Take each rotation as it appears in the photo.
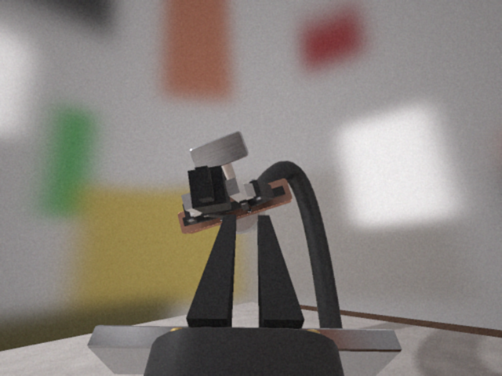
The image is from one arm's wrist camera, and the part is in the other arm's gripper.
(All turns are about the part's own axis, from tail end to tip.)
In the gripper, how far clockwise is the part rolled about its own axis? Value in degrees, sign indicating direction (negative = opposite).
8
